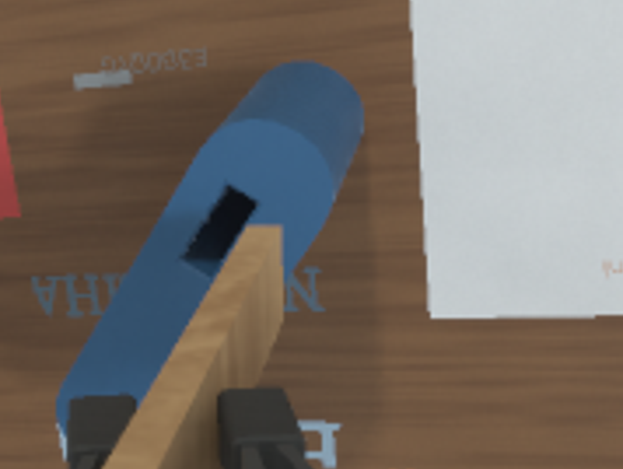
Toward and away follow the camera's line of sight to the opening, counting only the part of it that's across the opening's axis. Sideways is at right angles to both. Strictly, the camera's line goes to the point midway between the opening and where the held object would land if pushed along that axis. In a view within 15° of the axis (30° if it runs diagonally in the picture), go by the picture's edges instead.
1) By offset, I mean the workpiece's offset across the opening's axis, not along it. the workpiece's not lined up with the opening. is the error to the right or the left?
to the right
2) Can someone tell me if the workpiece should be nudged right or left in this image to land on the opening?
It should be nudged left.
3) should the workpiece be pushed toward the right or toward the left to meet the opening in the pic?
toward the left
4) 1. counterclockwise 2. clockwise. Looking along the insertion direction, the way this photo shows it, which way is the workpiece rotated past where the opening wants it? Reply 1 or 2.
1
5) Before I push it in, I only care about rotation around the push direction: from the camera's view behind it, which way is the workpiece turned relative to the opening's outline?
Counterclockwise
